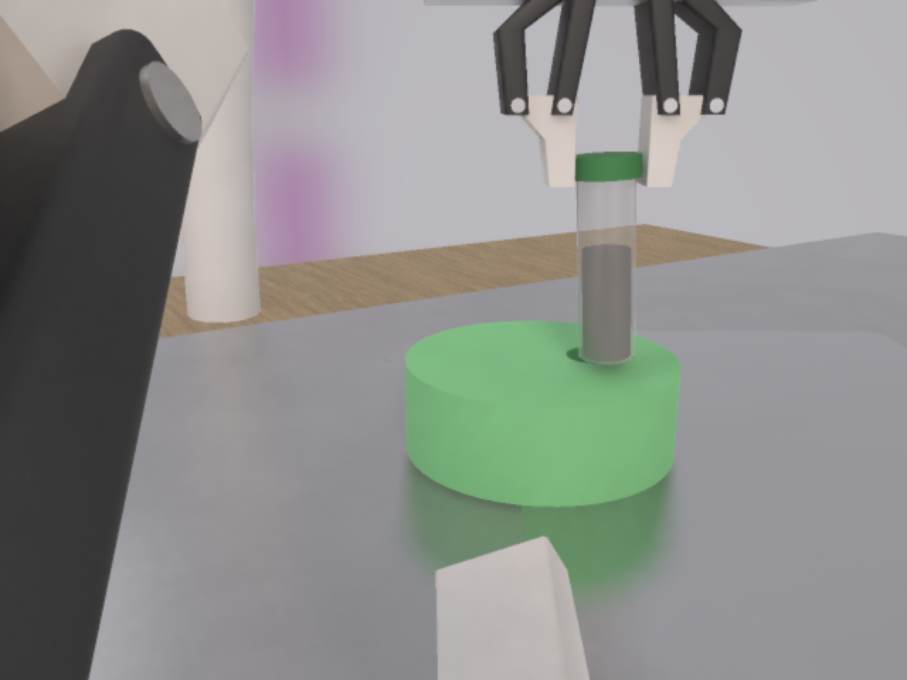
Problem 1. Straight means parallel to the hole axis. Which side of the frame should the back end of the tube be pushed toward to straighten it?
Right
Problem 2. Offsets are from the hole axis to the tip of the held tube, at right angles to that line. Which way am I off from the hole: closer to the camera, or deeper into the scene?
Closer to the camera.
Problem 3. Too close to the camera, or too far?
Too close.
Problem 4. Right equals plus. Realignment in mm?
-4.7 mm
